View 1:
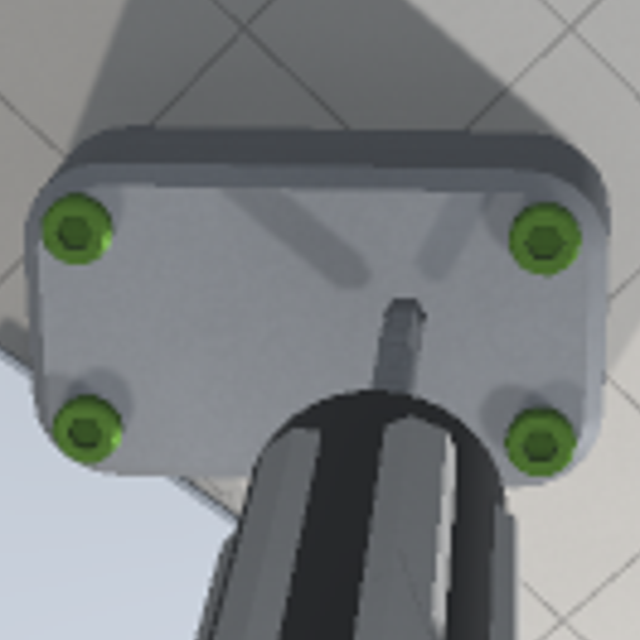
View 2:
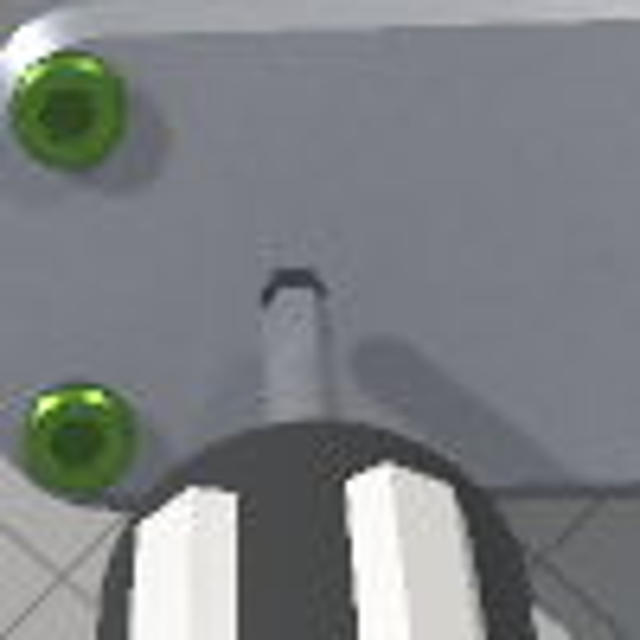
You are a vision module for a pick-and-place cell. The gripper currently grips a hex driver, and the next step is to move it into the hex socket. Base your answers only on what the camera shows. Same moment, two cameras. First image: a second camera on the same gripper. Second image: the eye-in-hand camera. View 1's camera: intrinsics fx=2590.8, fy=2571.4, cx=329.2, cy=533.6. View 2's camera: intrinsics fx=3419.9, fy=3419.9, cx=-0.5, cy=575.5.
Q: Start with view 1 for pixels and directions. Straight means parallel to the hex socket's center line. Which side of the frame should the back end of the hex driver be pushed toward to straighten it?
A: Left

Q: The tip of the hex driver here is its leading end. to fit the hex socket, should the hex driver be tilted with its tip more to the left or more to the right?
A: right

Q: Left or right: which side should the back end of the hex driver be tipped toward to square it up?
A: Left
